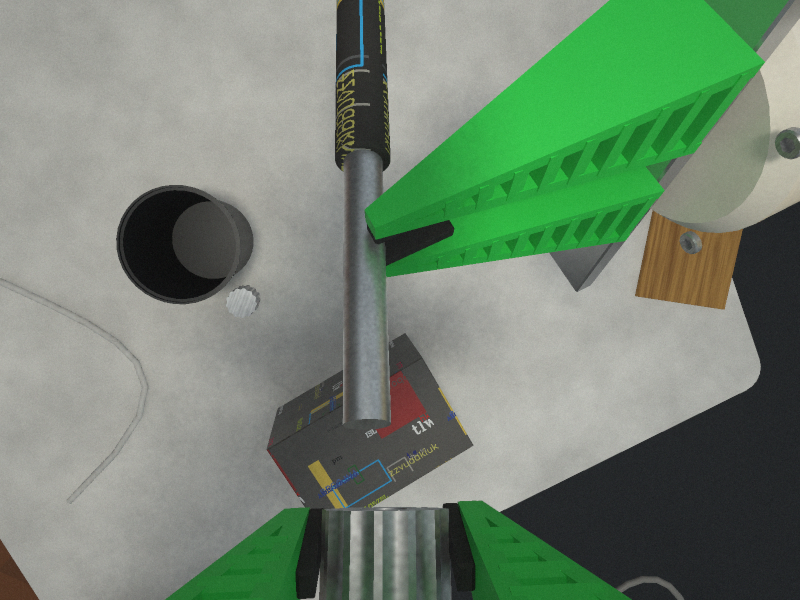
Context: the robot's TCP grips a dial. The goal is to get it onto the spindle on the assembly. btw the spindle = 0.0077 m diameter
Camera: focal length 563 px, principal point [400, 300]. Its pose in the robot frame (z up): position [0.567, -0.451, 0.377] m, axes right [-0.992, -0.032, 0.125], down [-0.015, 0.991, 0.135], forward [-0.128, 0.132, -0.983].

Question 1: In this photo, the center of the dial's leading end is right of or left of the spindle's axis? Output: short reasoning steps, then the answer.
Leading end at [385, 508], spindle at [367, 424]
Gap along the axis ≈ 12.6 mm
Pushed straight on, it lands at [383, 425]
Its miss has a component of 16.2 px right
Scale that way ≈ 6.3 px/mm
Offset = 16.2 / 6.3 = 2.6 mm
=> Right

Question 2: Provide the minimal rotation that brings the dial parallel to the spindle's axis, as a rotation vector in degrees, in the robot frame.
[6, -1, 1]

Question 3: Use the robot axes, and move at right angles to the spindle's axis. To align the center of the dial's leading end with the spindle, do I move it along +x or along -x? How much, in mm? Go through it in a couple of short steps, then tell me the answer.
Move right ≈ -2.6 mm, along [-1.00, -0.05, 0.07]
Move farther from the camera ≈ -0.9 mm, along [-0.09, 0.54, -0.84]
x: -2.6 × -1.0 + -0.9 × -0.09 = 2.7 mm
=> 2.7 mm +x

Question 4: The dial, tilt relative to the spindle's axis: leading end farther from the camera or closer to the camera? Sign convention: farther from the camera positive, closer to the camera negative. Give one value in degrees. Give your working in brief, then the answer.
If it were straight, the dial would be seen about 85° from end-on
It's seen about 92° from end-on
Its rear end leans 92 - 85 = 7° farther from the camera, so its leading end points closer to the camera
=> -7

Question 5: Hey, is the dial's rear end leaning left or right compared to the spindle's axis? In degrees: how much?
2 deg left

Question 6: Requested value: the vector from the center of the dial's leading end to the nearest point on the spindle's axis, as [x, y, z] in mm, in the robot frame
[2.6, -0.4, 0.6]

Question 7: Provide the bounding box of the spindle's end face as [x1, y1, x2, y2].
[342, 418, 391, 429]

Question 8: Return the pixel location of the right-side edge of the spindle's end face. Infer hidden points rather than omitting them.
[391, 423]

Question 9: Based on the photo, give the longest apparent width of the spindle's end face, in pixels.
48

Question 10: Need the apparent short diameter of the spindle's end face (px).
11

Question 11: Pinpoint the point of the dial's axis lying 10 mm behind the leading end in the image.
[385, 582]

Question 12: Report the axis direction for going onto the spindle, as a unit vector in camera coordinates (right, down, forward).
[-0.04, -0.91, 0.42]

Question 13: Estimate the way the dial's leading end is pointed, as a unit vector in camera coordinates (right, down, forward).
[-0.01, -0.95, 0.32]

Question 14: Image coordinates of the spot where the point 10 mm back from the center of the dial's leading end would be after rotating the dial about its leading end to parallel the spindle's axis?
[387, 583]
